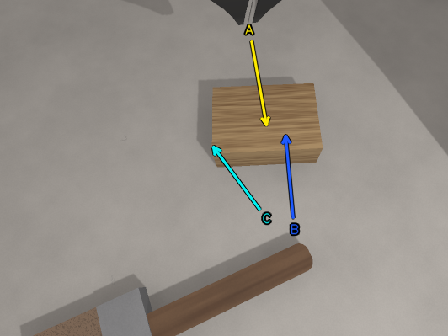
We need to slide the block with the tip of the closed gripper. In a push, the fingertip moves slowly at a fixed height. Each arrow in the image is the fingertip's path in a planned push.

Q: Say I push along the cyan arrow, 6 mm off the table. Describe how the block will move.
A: It slides, and turns clockwise by about 20° (seen from above).

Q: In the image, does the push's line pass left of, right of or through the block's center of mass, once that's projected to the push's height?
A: Left of it

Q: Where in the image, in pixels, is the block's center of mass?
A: (265, 125)

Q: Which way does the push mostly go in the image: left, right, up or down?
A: up
